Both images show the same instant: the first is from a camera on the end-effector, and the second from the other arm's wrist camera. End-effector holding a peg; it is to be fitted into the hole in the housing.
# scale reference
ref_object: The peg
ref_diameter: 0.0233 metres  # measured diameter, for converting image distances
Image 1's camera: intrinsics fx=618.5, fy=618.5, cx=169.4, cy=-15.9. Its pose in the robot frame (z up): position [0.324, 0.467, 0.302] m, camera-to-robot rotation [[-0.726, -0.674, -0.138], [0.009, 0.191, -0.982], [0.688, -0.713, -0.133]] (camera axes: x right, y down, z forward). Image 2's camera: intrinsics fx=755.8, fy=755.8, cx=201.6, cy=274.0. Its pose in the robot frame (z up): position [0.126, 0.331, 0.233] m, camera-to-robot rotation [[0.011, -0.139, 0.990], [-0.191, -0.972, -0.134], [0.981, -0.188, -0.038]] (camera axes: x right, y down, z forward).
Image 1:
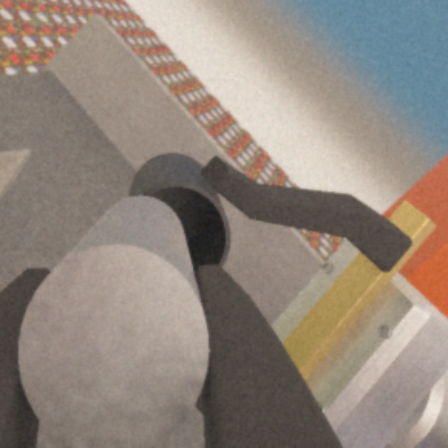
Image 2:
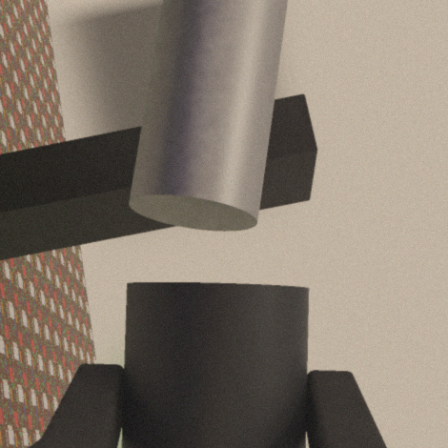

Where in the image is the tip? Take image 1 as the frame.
[139, 243]
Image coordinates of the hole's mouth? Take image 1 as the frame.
[176, 237]
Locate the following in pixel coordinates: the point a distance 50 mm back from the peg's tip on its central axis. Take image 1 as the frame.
[129, 284]
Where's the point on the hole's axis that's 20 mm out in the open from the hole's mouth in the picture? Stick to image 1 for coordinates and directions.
[179, 263]
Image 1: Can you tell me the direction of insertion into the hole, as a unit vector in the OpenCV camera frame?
[-0.02, 0.09, 1.00]
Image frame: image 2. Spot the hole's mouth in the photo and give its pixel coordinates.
[217, 286]
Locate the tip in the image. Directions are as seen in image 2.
[193, 214]
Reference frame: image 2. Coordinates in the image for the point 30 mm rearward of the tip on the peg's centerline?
[216, 59]
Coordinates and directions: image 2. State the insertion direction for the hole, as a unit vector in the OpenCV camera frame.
[-0.03, 1.00, -0.05]
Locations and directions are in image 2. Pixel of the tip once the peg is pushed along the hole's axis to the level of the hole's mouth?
[191, 286]
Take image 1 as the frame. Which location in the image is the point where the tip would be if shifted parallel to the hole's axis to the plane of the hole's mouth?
[141, 228]
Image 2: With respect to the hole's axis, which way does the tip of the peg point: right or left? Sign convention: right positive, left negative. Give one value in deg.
-7
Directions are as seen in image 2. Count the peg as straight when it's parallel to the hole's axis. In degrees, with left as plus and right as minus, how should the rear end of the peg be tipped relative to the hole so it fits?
+7°
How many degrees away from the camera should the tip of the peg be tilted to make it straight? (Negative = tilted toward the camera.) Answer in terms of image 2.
7°
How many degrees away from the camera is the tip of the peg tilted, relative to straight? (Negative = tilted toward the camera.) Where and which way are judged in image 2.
-7°
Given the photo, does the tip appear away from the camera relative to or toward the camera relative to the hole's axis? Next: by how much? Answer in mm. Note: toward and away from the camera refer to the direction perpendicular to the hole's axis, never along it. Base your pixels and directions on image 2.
Away, 9.1 mm
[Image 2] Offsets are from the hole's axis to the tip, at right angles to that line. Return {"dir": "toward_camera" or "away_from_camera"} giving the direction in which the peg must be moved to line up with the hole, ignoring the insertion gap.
{"dir": "toward_camera"}
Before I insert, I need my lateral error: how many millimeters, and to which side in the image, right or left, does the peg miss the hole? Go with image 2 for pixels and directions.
4.6 mm, left
